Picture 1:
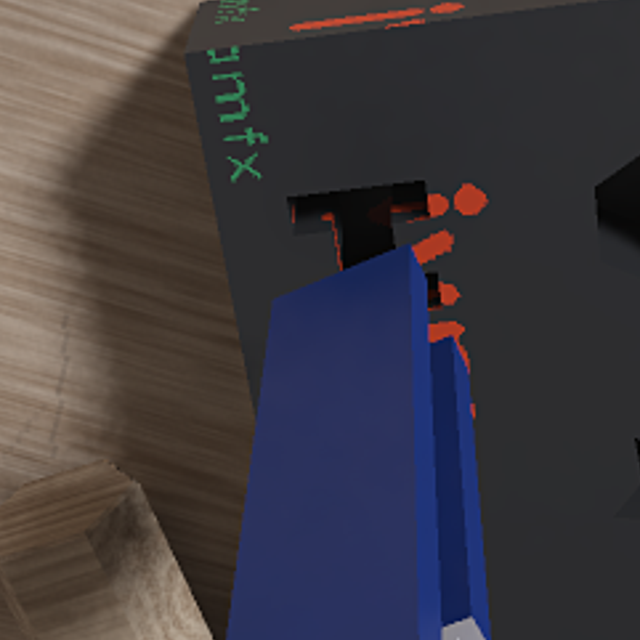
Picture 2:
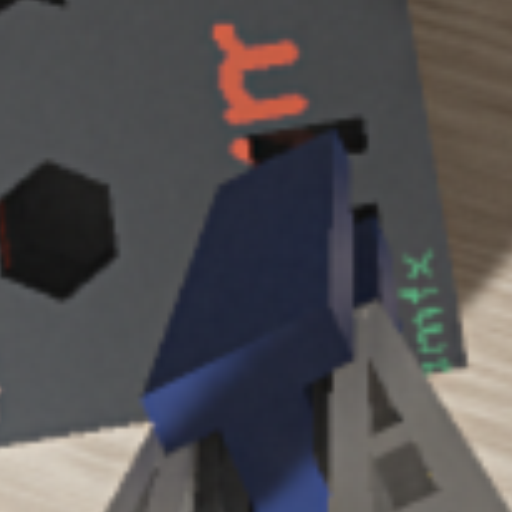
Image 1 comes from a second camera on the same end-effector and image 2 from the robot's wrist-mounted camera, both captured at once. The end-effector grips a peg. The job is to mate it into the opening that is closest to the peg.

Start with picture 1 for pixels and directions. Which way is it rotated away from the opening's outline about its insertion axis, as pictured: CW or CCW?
CCW

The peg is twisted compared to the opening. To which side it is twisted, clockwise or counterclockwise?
Counterclockwise

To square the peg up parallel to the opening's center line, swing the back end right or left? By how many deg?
0 degrees

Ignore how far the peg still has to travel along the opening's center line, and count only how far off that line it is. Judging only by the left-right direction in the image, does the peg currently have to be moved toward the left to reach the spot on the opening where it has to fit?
Yes

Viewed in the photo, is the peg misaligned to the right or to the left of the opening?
Right
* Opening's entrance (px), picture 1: (365, 253)
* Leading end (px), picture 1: (371, 334)
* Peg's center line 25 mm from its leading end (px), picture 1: (369, 441)
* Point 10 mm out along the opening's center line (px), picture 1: (365, 287)
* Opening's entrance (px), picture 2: (314, 186)
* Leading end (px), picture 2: (303, 218)
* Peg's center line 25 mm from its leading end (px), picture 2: (298, 270)
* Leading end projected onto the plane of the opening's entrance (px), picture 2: (308, 183)
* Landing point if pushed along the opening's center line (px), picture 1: (372, 258)
